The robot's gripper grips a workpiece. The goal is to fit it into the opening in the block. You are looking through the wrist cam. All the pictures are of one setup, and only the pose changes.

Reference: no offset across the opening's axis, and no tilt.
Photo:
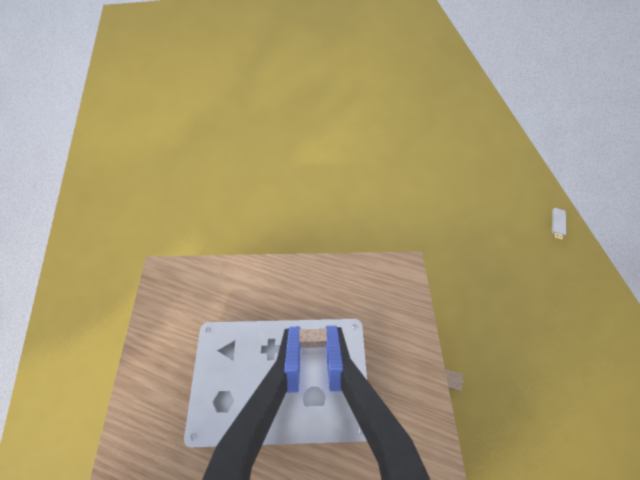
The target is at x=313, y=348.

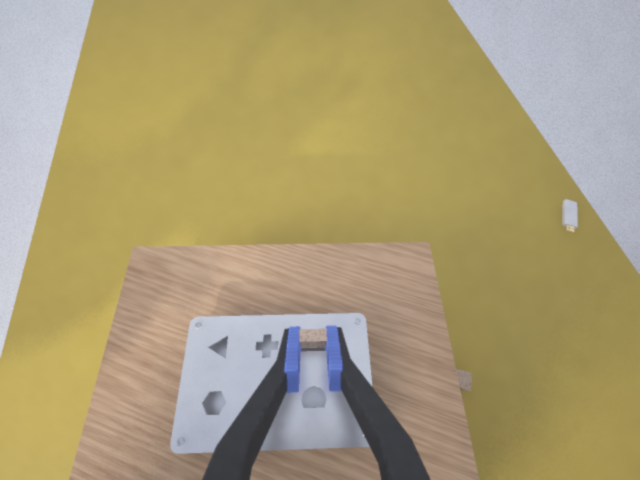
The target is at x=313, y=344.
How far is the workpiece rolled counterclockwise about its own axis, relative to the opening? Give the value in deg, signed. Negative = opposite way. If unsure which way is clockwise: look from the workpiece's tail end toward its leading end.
0
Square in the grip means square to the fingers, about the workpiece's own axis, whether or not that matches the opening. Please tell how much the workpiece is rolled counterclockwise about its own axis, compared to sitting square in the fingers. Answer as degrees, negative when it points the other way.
0
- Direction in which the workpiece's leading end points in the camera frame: [-0.02, 0.45, 0.89]

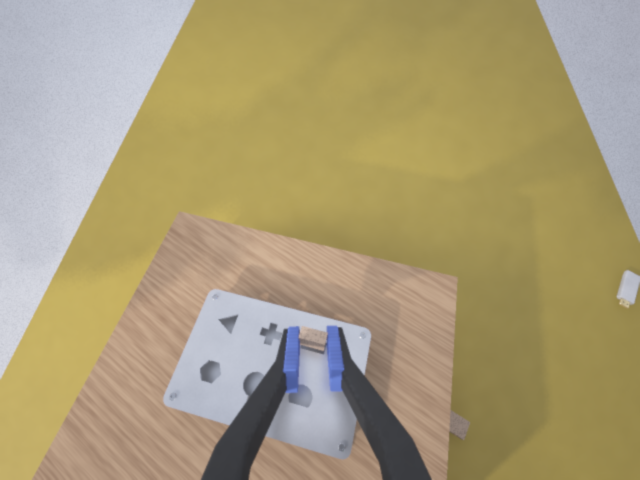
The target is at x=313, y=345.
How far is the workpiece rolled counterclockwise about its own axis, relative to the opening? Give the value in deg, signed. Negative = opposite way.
0
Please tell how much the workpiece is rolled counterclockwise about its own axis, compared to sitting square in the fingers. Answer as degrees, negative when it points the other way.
-16
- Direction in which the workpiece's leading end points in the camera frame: [-0.02, 0.45, 0.89]

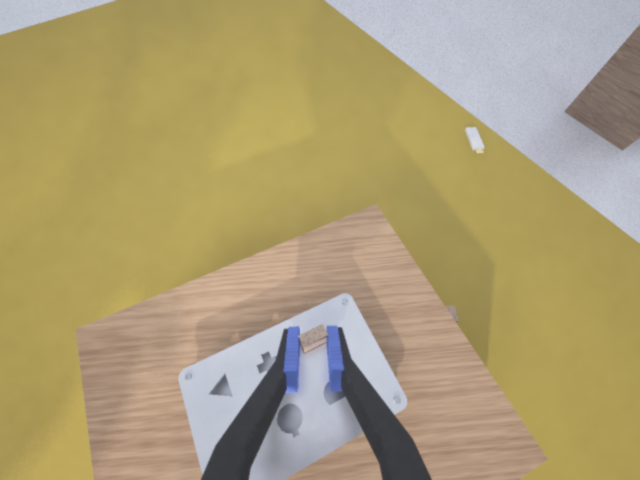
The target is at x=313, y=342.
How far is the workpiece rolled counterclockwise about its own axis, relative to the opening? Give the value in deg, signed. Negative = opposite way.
0
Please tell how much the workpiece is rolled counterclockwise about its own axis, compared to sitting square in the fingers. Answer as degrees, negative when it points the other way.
24
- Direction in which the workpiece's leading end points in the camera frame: [-0.02, 0.45, 0.89]

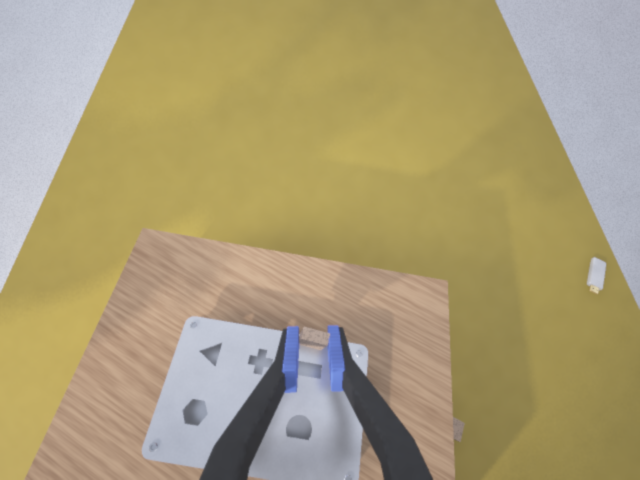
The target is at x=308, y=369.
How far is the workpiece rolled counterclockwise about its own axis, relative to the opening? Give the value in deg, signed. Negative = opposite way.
-4
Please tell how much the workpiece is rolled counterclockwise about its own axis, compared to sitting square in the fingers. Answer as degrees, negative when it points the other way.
-15
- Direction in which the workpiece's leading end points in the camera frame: [-0.16, 0.42, 0.89]

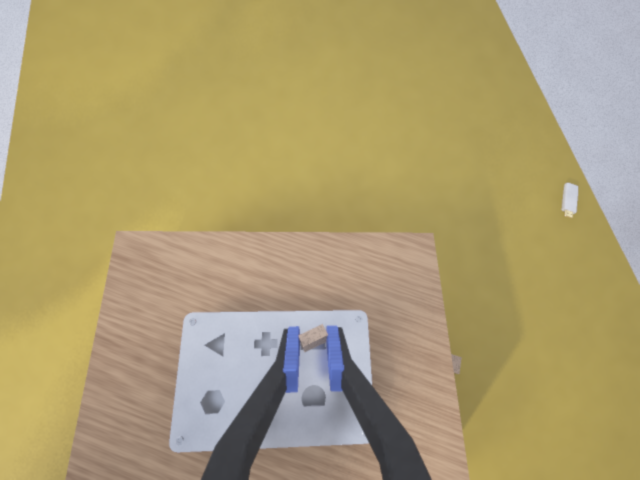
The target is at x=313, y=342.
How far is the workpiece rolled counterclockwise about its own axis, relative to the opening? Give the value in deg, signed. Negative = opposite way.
24
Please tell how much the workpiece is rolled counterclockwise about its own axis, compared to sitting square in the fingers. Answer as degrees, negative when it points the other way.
24
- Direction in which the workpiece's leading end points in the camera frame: [-0.02, 0.45, 0.89]

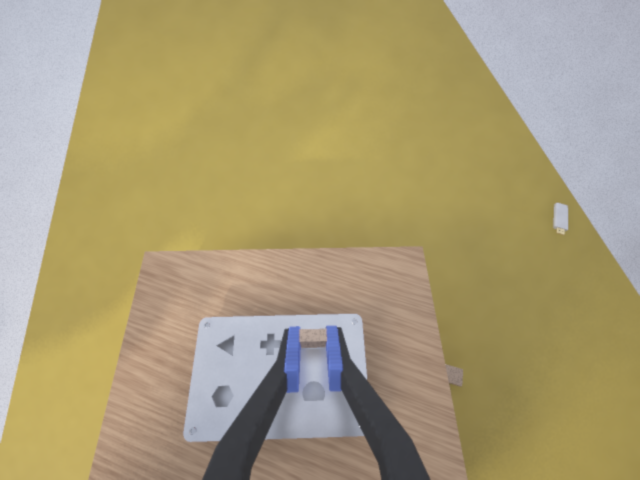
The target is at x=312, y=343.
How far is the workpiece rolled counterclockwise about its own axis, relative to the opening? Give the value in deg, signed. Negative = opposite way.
0
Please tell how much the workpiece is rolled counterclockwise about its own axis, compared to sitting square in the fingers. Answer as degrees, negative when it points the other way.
0
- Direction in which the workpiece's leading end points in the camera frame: [-0.02, 0.45, 0.89]

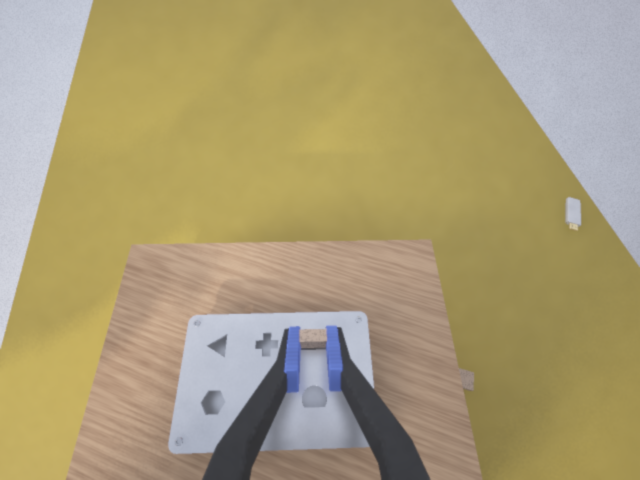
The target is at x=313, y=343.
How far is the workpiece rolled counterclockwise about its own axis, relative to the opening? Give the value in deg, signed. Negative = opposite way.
0
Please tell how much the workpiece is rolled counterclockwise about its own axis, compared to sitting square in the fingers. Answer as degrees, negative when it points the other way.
0
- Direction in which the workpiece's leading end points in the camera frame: [-0.02, 0.45, 0.89]
